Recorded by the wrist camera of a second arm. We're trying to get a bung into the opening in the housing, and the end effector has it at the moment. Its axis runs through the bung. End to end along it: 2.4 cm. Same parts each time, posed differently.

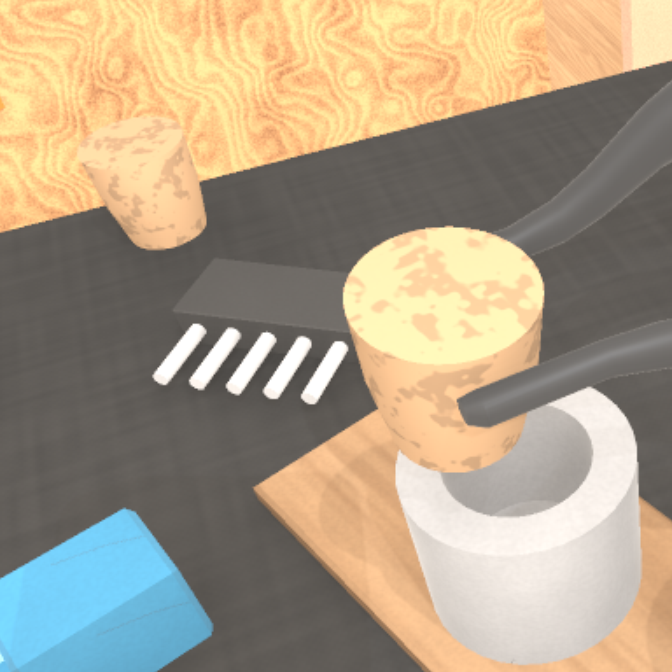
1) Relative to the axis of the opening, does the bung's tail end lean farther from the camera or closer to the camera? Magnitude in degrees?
closer, 6°

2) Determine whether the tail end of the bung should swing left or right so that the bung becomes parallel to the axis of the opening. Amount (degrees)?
left, 5°

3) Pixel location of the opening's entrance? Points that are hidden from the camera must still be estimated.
[516, 456]

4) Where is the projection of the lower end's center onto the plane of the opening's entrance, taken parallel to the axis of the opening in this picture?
[468, 466]

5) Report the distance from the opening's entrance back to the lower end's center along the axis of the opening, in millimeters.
9.7 mm

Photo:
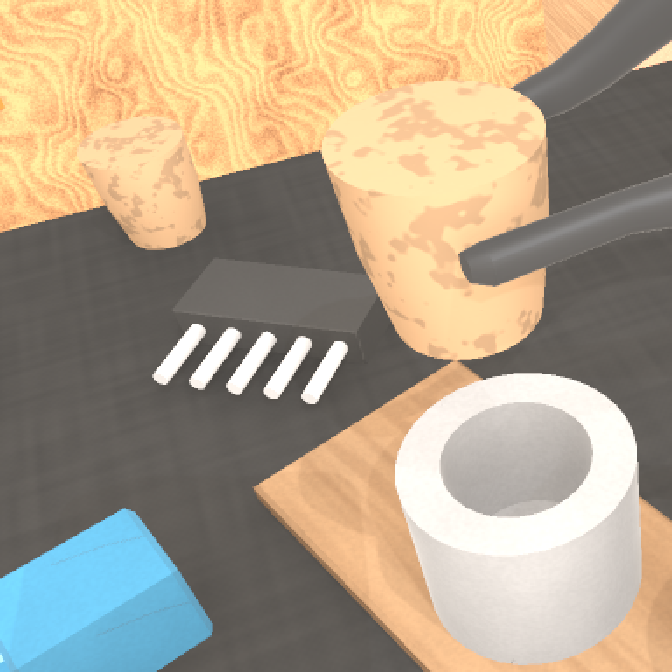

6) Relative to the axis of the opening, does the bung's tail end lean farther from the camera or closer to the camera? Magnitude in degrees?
0°

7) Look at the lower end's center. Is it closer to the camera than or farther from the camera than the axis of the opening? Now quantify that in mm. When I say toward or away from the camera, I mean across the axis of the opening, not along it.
closer, 1.1 mm

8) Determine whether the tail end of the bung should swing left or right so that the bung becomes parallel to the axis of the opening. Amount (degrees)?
0°

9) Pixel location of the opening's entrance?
[516, 456]

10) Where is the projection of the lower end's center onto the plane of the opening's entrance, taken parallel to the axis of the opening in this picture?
[499, 465]

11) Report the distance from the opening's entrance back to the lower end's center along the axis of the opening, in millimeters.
28.7 mm

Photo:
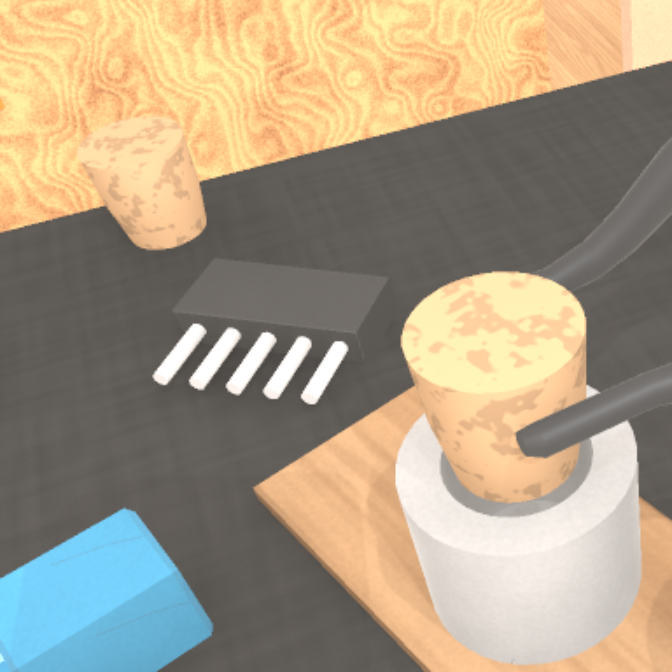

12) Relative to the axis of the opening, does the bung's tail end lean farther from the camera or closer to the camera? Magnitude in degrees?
0°

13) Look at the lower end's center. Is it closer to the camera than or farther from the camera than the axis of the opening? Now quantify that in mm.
0.0 mm

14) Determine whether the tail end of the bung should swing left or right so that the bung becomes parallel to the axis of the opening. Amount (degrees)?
0°

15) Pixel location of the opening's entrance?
[516, 456]

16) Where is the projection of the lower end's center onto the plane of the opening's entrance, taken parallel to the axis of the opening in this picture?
[516, 456]

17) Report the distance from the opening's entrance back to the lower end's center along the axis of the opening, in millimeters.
0.7 mm

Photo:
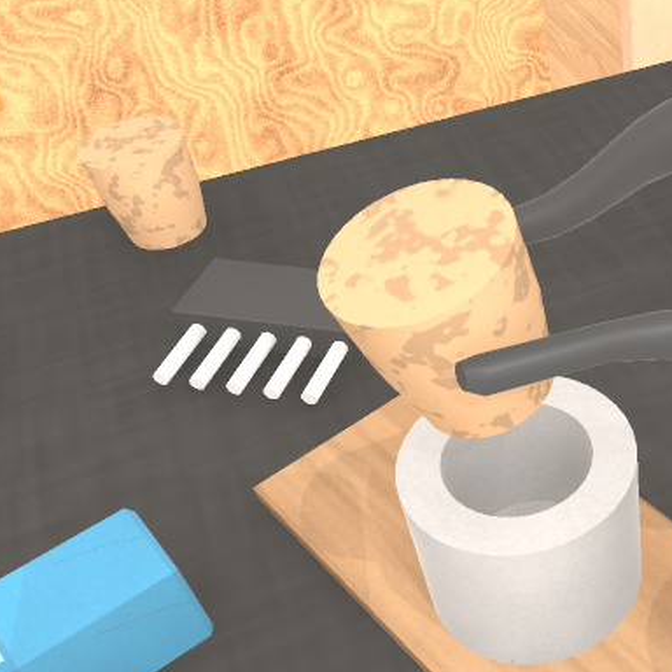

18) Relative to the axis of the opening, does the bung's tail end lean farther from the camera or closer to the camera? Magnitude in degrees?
closer, 4°

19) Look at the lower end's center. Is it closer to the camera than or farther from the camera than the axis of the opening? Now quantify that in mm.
closer, 2.0 mm

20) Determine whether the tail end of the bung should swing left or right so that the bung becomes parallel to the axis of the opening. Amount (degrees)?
right, 12°

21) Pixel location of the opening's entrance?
[516, 456]

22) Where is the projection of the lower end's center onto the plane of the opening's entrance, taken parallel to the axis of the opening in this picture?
[504, 469]

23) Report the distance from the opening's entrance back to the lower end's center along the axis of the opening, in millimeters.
17.3 mm

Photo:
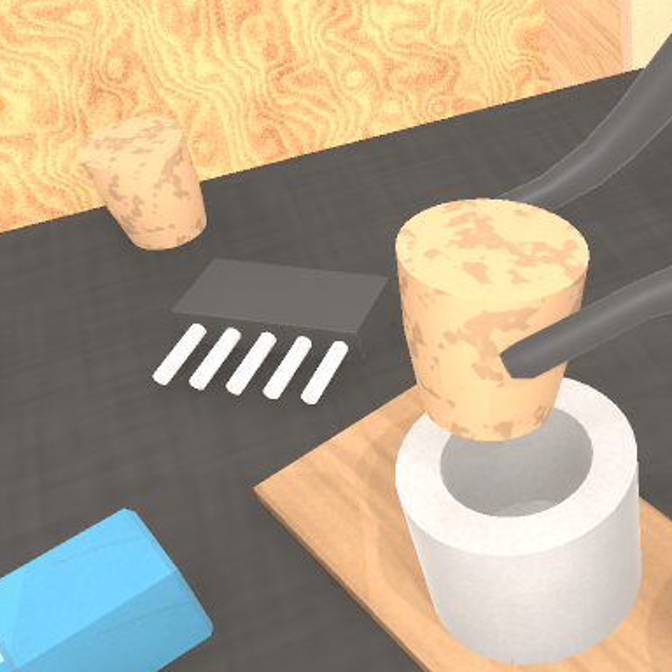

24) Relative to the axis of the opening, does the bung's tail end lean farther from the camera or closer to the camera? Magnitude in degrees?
farther, 3°

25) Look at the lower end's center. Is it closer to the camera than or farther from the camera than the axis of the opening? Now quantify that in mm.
farther, 1.9 mm

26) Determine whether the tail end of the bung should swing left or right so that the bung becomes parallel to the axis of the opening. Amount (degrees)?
left, 10°

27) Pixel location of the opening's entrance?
[516, 456]

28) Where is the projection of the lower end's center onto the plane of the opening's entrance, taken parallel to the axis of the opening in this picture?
[498, 450]

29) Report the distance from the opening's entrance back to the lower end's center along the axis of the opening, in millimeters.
11.0 mm

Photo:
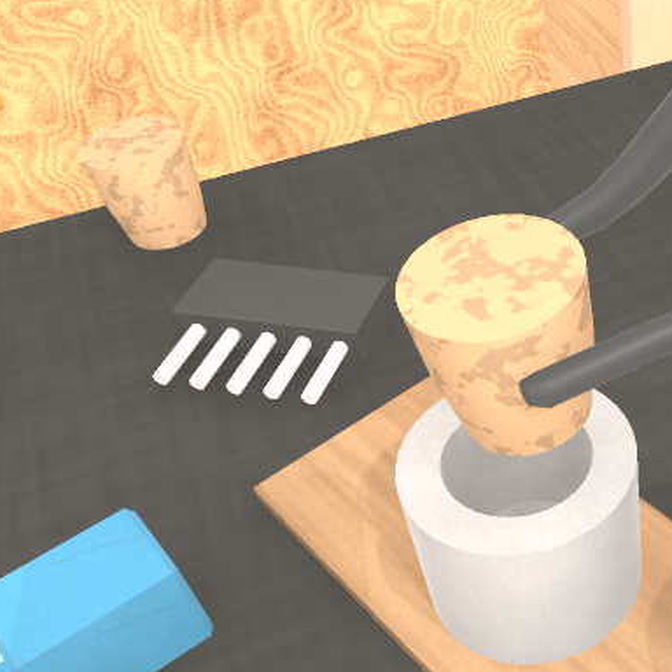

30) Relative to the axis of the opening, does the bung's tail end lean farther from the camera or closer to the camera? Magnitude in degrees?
closer, 2°

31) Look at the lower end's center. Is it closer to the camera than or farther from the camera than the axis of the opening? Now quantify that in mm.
farther, 0.9 mm

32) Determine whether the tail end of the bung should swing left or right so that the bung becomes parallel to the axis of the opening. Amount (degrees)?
right, 5°

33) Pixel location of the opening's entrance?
[516, 456]

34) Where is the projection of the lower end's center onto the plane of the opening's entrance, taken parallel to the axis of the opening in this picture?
[534, 449]

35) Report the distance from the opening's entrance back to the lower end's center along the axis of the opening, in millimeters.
9.1 mm

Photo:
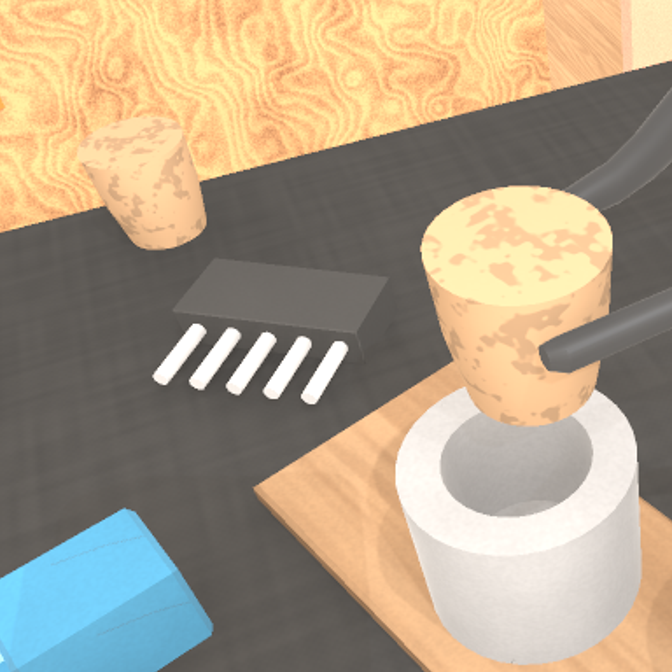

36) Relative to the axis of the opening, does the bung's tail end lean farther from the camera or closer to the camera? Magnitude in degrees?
closer, 2°

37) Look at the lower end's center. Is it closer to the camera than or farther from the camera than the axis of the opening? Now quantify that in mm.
farther, 4.3 mm

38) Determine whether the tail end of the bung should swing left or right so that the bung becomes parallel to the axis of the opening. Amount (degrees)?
left, 1°

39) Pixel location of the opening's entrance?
[516, 456]

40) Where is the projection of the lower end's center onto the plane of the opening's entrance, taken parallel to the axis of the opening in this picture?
[539, 430]

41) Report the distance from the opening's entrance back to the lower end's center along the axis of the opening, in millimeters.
10.8 mm

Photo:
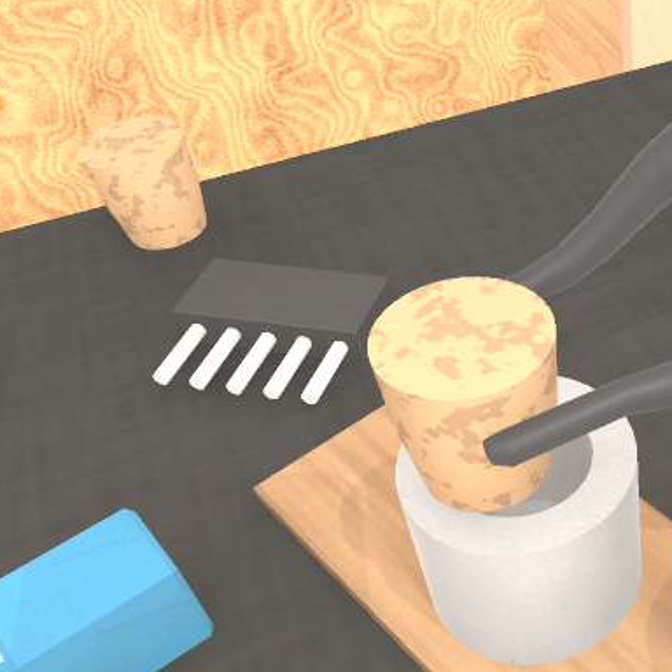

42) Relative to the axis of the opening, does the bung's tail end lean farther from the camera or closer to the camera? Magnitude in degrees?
0°

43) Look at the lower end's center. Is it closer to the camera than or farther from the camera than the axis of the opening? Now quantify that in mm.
closer, 1.6 mm

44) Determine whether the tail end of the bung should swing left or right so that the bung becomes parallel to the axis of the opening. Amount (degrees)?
left, 1°

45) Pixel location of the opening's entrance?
[516, 456]

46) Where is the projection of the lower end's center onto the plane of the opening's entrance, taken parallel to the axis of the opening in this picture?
[488, 470]

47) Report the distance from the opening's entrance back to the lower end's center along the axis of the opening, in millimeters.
1.8 mm
